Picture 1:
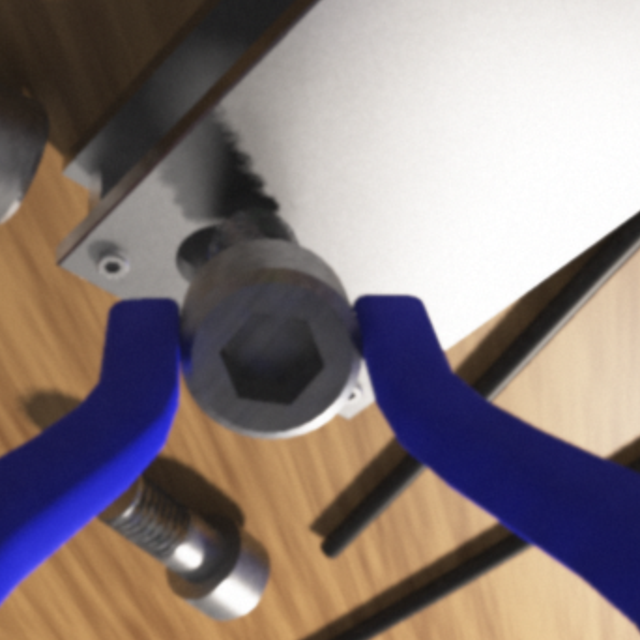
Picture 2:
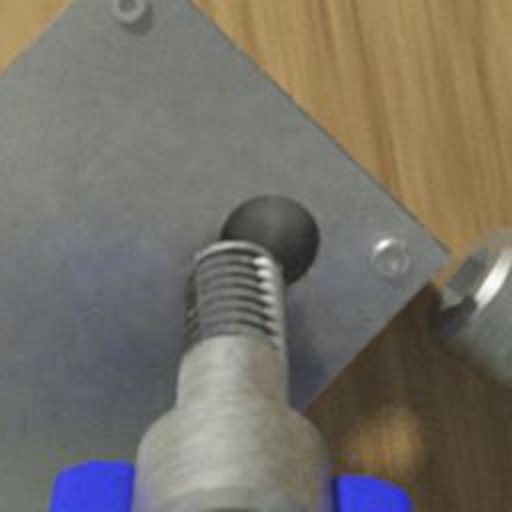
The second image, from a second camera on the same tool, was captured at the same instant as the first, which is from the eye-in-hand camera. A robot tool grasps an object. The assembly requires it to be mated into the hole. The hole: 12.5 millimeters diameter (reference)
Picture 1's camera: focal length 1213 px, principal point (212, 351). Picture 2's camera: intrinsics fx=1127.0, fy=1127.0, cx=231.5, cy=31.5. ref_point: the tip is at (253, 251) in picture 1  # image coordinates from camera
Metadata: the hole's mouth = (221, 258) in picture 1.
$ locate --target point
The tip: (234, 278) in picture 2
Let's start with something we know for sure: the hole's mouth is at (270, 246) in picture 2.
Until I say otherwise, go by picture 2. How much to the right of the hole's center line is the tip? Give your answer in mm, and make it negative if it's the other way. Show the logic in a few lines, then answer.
Tip at (234, 278), hole at (270, 246)
Gap along the axis ≈ 2.6 mm
Pushed straight in, it lands at (234, 273)
Its miss has a component of 35.7 px left
Scale that way ≈ 8.26 px/mm
Offset = 35.7 / 8.26 = 4.3 mm
=> -4.3
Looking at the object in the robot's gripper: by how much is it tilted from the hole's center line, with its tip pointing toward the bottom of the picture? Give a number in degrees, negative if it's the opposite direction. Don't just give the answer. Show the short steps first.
Tip at (234, 278)
30 mm back along its center line: (233, 485)
If it were straight, that would be at (238, 353)
The difference has a component of 145.1 px toward the bottom of the picture
At about 10.65 px/mm, that's 145.1 / 10.65 = 13.6 mm
Its back end leans asin(13.6 / 30) = 27° that way, so its tip points toward the top of the picture
=> -27
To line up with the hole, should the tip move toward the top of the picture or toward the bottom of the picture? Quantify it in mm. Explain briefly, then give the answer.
Tip at (234, 278), hole at (270, 246)
Gap along the axis ≈ 2.6 mm
Pushed straight in, it lands at (234, 273)
Its miss has a component of 27.7 px toward the bottom of the picture
Scale that way ≈ 8.25 px/mm
Offset = 27.7 / 8.25 = 3.4 mm
=> 3.4 mm up
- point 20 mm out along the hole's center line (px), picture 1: (229, 370)
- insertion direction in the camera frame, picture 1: [-0.04, -0.74, 0.67]
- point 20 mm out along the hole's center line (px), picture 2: (278, 284)
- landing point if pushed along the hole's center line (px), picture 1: (252, 237)
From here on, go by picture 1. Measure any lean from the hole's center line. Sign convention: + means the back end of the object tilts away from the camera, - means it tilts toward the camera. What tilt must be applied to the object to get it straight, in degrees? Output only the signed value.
+27
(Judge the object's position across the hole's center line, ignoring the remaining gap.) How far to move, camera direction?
3.4 mm away from the camera.
